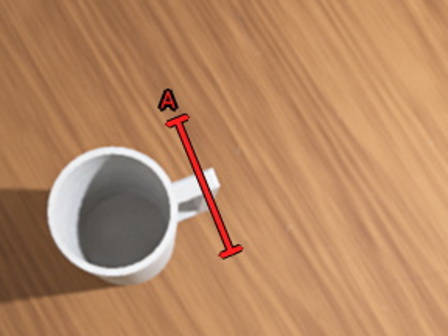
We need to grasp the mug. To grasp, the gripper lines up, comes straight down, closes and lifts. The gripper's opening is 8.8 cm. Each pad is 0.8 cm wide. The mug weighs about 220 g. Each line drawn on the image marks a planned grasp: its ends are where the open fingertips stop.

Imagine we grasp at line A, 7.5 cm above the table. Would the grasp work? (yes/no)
yes
